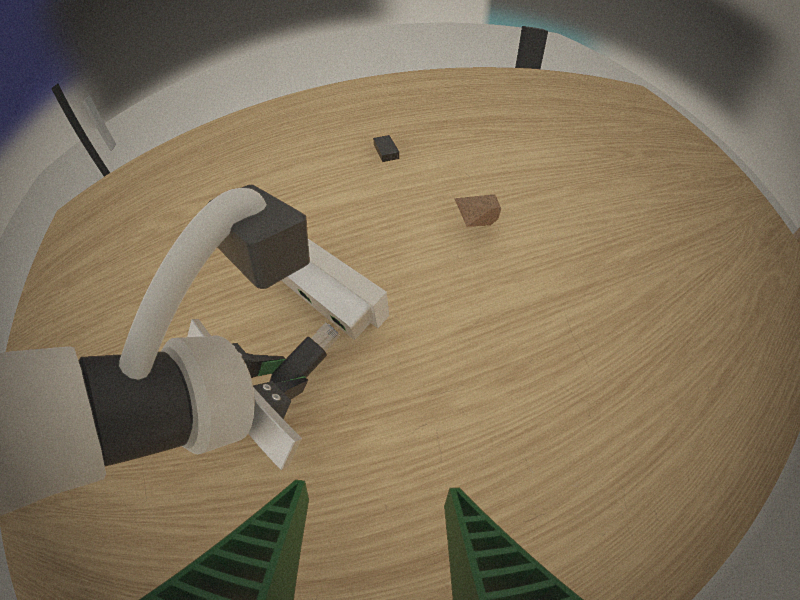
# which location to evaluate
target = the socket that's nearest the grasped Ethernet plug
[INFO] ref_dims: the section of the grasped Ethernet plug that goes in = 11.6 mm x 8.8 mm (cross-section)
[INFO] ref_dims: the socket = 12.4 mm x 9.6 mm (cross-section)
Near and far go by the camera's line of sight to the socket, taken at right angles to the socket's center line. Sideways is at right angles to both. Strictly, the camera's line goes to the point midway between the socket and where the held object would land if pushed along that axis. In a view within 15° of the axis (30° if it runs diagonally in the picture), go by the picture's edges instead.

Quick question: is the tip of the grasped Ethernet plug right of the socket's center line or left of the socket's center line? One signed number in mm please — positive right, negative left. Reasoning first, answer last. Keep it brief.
Tip at (332, 329), socket at (338, 323)
Gap along the axis ≈ 5.9 mm
Pushed straight in, it lands at (338, 323)
Its miss has a component of 0.6 px right
Scale that way ≈ 1.48 px/mm
Offset = 0.6 / 1.48 = 0.4 mm
Final answer: 0.4
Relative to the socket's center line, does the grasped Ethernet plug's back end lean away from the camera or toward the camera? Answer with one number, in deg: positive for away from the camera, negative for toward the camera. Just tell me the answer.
0
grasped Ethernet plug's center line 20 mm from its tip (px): (312, 350)
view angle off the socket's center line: 78 degrees
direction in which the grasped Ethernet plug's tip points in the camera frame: [0.62, -0.69, 0.37]
